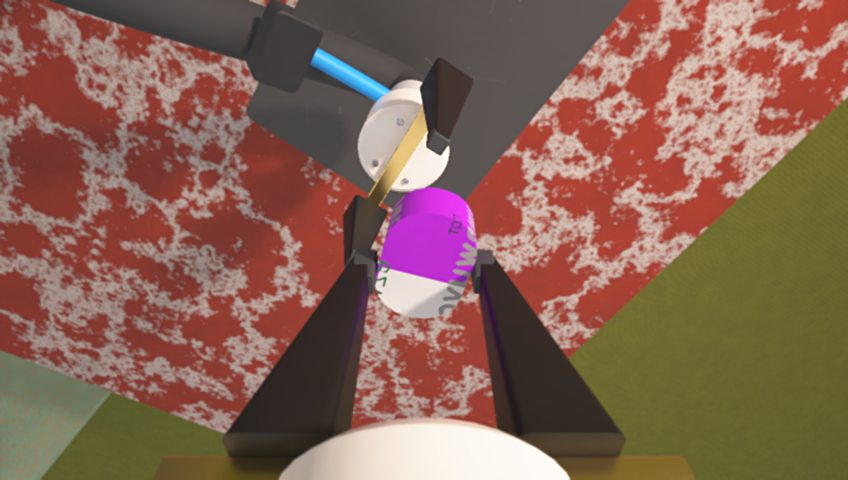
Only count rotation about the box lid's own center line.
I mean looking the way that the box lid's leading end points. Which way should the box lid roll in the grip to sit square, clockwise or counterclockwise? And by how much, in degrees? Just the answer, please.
15° counterclockwise
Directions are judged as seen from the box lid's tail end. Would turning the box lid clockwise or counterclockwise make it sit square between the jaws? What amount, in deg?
15° counterclockwise
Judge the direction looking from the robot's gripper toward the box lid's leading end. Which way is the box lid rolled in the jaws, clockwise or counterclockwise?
Clockwise
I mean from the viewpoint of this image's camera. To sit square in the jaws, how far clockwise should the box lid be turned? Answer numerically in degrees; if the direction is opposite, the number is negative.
-15
